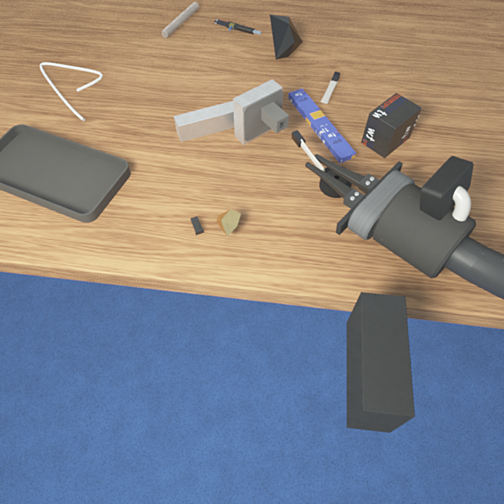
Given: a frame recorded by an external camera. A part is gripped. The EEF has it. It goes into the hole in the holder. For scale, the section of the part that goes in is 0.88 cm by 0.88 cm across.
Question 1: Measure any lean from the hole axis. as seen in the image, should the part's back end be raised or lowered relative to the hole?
it should be raised.
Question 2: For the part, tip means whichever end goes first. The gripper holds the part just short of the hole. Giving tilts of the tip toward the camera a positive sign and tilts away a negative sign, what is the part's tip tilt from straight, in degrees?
-6°
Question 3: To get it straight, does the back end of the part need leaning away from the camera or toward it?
Away from the camera
